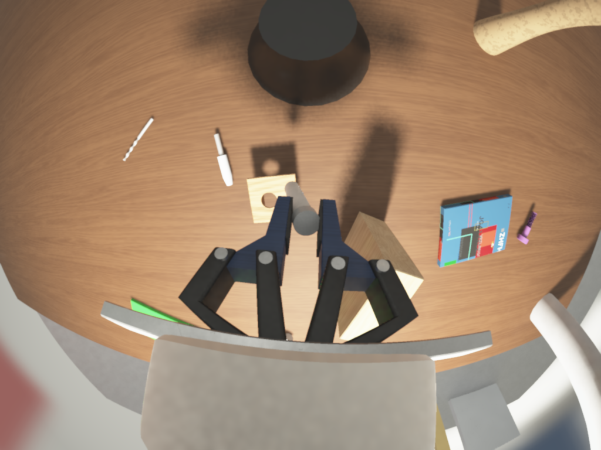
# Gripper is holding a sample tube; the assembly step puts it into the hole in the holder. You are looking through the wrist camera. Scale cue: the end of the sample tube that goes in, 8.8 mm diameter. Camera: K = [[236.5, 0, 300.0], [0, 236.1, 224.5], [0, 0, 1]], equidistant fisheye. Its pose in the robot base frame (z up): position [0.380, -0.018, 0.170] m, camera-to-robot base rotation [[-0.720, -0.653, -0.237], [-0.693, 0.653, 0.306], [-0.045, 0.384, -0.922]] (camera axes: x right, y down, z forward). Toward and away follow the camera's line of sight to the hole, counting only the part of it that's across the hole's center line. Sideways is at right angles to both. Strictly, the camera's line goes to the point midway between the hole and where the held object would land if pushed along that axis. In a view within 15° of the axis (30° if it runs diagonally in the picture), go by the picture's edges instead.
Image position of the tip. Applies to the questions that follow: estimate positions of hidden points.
[291, 188]
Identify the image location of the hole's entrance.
[269, 200]
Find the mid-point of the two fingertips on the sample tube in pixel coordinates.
[305, 207]
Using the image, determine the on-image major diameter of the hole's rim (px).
16
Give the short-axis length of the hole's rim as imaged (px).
16
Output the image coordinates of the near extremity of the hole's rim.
[272, 193]
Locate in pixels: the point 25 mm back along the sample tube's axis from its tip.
[297, 201]
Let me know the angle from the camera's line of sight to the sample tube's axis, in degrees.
16
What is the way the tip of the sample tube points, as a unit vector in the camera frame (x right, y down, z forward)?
[-0.15, -0.40, 0.90]
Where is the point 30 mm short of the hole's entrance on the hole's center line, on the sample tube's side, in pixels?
[260, 215]
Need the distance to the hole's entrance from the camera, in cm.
16.5 cm
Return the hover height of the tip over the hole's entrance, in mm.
20.5
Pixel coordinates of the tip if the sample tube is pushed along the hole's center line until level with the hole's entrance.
[294, 180]
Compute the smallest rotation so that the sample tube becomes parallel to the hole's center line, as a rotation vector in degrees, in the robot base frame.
[-7, 9, 0]
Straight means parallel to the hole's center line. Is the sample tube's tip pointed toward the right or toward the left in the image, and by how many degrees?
Toward the left, 10°
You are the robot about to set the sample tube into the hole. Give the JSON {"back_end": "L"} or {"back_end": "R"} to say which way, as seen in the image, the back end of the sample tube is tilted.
{"back_end": "R"}
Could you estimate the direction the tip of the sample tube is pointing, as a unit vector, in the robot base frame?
[0.15, 0.11, -0.98]
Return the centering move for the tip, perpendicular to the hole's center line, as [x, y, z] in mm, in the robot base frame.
[3.1, 22.2, 0.0]
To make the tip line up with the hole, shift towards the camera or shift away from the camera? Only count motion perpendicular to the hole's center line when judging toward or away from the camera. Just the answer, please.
Away
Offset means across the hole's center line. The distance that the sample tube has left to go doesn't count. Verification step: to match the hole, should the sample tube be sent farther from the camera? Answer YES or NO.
YES
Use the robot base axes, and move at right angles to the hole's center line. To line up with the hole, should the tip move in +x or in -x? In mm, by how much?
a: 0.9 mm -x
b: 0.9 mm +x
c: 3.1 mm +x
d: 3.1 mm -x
c
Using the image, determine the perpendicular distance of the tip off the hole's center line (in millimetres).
22.4
